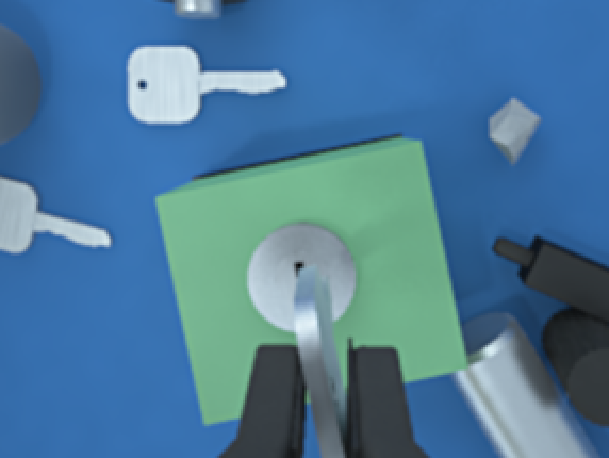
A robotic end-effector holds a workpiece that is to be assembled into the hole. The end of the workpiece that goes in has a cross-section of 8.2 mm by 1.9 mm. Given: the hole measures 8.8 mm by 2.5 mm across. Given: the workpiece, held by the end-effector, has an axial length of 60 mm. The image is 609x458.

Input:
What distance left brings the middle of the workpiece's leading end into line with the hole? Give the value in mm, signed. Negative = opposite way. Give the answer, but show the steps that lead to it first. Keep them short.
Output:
Tip at [324, 280], hole at [301, 278]
Gap along the axis ≈ 11.0 mm
Pushed straight in, it lands at [324, 268]
Its miss has a component of 22.0 px right
Scale that way ≈ 3.79 px/mm
Offset = 22.0 / 3.79 = 5.8 mm
Answer: 5.8

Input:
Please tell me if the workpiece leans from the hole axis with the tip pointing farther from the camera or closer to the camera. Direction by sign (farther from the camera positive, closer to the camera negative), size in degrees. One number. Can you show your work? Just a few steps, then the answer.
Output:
If it were straight, the workpiece would be seen about 16° from end-on
It's seen about 16° from end-on
Its back end leans 16 - 16 = 0°
Answer: 0

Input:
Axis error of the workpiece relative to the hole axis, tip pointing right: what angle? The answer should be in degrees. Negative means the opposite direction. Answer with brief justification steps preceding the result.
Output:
Tip at [324, 280]
50 mm back along its center line: [324, 378]
If it were straight, that would be at [322, 379]
The difference has a component of 1.4 px right
At about 6.71 px/mm, that's 1.4 / 6.71 = 0.2 mm
Its back end leans asin(0.2 / 50) = 0° that way
Answer: 0

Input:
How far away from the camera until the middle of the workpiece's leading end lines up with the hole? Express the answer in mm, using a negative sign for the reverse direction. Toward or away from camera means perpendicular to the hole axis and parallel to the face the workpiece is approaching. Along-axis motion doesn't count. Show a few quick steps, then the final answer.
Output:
Tip at [324, 280], hole at [301, 278]
Gap along the axis ≈ 11.0 mm
Pushed straight in, it lands at [324, 268]
Its miss has a component of 12.1 px closer to the camera
Scale that way ≈ 3.78 px/mm
Offset = 12.1 / 3.78 = 3.2 mm
Answer: 3.2
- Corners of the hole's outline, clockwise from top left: [293, 263], [303, 261], [309, 293], [300, 295]
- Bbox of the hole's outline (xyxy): [293, 261, 309, 295]
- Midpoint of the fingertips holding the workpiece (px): [326, 380]
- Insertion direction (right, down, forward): [-0.01, -0.01, 1.00]
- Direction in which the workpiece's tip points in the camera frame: [-0.02, -0.01, 1.00]
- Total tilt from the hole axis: 0°
